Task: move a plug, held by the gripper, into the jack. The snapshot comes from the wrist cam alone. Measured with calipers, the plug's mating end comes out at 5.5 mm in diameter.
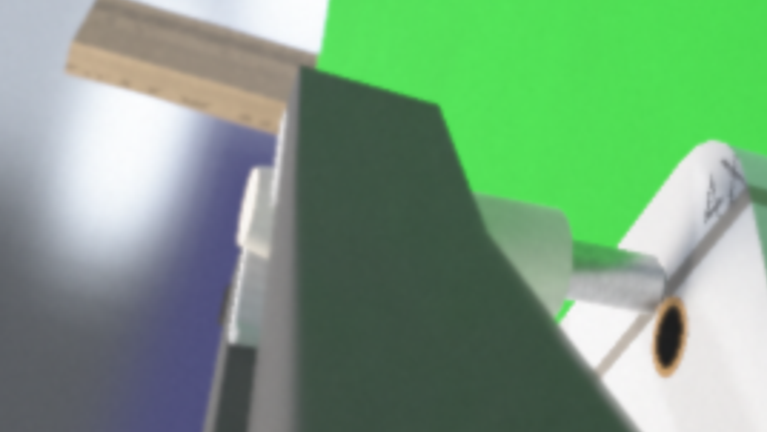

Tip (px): (657, 286)
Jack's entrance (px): (669, 336)
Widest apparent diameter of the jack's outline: 64 px
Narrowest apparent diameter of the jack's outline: 27 px
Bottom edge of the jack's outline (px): (664, 368)
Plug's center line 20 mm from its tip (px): (458, 247)
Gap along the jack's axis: 1.4 mm
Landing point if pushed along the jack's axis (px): (671, 289)
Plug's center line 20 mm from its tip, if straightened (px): (457, 229)
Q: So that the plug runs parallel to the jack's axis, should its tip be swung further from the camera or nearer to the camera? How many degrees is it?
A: 4° nearer
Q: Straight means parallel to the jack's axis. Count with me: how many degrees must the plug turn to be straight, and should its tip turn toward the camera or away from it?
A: 4 degrees, toward the camera.
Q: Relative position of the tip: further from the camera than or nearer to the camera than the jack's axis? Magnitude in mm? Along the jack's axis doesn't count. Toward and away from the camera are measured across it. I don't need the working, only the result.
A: 1.4 mm further
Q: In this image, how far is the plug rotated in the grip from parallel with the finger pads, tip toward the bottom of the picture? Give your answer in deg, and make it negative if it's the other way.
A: -2
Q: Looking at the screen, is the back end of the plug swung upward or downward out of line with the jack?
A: downward
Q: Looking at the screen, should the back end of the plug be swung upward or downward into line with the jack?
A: upward
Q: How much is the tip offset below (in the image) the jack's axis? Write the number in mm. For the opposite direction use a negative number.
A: -4.1
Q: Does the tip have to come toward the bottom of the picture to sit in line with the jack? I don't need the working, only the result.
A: Yes
